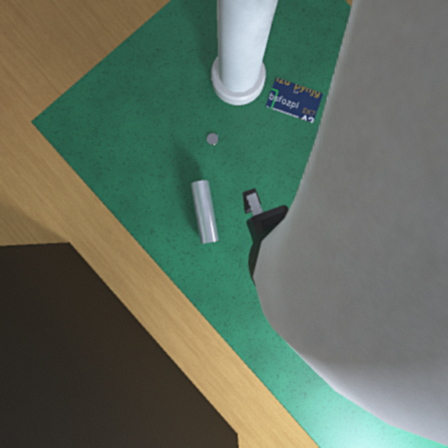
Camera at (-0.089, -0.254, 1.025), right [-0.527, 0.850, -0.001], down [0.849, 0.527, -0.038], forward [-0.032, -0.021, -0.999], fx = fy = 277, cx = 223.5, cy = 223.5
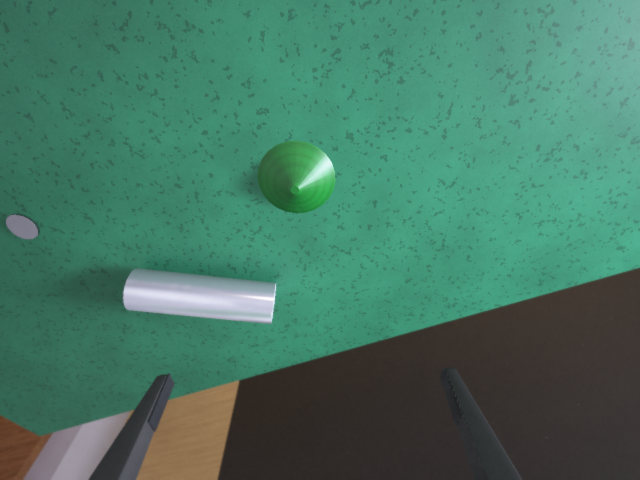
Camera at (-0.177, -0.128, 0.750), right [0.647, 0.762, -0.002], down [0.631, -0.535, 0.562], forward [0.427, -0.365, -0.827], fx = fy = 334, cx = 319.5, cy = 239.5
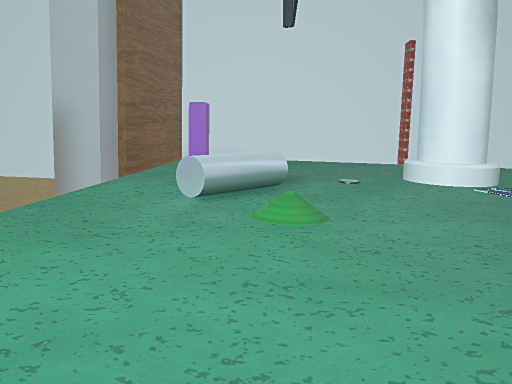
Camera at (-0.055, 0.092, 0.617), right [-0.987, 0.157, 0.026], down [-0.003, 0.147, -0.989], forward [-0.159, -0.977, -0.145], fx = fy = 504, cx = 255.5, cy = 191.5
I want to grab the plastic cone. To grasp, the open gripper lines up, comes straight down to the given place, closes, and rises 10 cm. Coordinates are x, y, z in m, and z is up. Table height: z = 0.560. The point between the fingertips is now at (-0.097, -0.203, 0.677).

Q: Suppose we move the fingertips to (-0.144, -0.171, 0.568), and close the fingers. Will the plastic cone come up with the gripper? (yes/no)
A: no

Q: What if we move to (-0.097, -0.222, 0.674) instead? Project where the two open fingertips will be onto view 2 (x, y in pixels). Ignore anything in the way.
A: (145, 391) and (395, 385)

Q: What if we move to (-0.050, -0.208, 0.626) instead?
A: (270, 337) and (447, 332)

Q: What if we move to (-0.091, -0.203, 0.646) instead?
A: (208, 324) and (427, 318)

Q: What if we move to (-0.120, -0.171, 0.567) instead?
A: (241, 167) and (413, 160)

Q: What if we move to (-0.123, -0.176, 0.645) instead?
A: (188, 246) and (445, 237)

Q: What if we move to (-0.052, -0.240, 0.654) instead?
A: (217, 404) and (406, 400)

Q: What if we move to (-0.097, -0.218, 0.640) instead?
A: (181, 320) and (388, 315)
